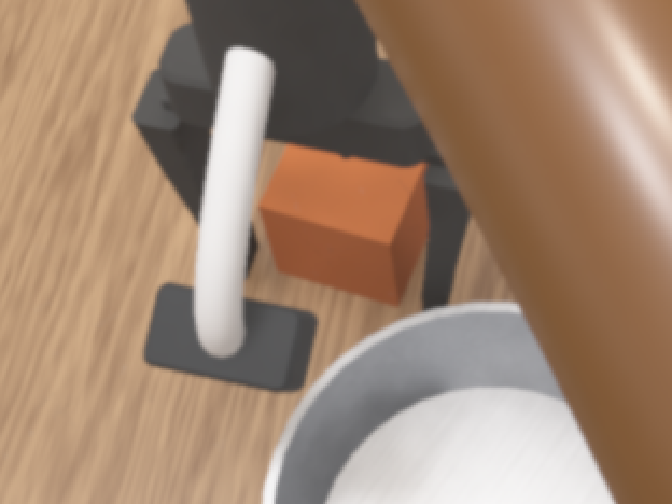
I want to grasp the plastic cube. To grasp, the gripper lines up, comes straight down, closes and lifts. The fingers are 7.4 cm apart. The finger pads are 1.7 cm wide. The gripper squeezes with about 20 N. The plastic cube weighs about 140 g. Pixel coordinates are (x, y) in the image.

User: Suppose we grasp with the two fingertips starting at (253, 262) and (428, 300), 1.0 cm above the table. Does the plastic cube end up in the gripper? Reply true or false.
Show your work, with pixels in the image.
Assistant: Way in: clear.
The fingers overlap it by 4.4 cm from their tips.
Width at the pads: 5.4 cm
Once gripped, the pads press on it head-on.
Weight: about 140 g
Center of mass: (355, 203), 2.6 cm horizontally from the middle of where it's gripped
The pads can hold that.
Answer: true
